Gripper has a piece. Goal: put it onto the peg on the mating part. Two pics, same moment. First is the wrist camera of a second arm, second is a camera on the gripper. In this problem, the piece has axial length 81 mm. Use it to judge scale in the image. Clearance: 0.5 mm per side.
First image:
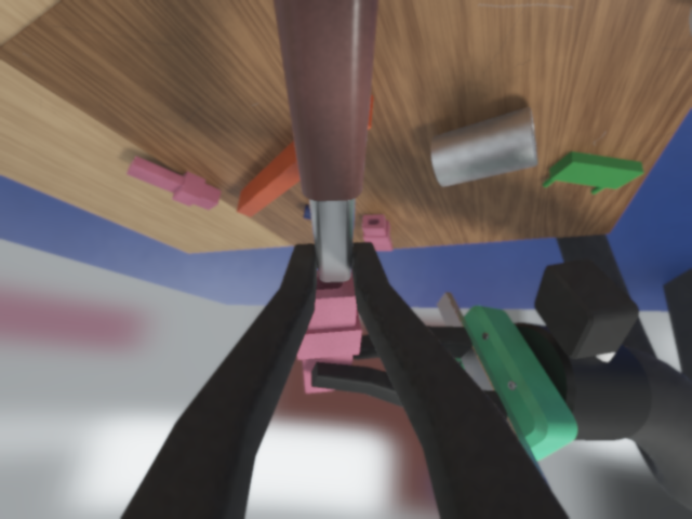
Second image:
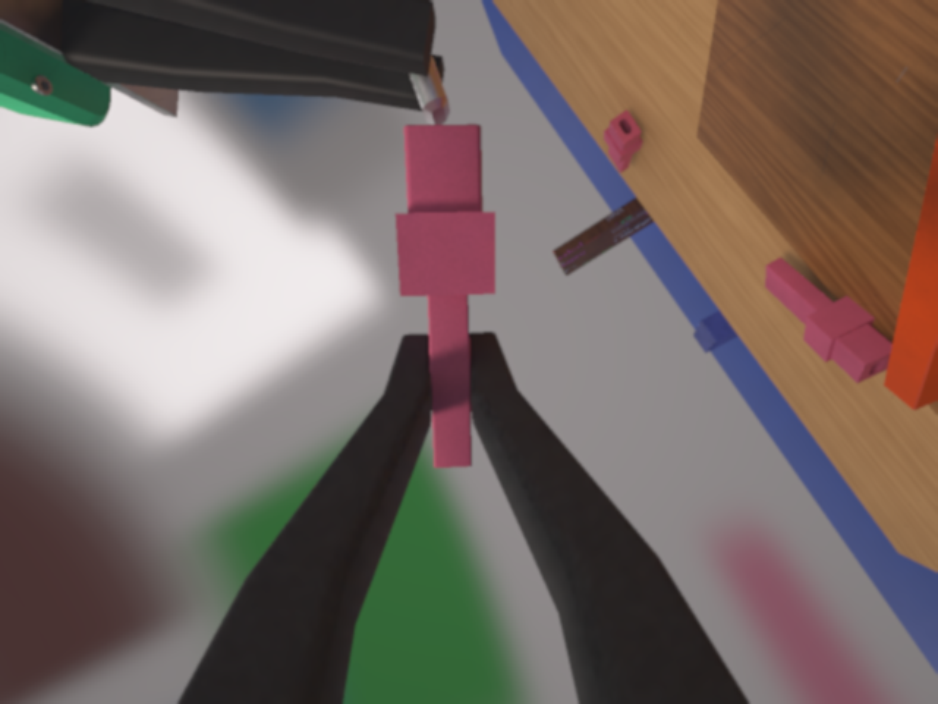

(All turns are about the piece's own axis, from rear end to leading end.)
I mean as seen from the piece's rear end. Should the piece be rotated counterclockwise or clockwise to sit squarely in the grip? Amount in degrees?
0.0°
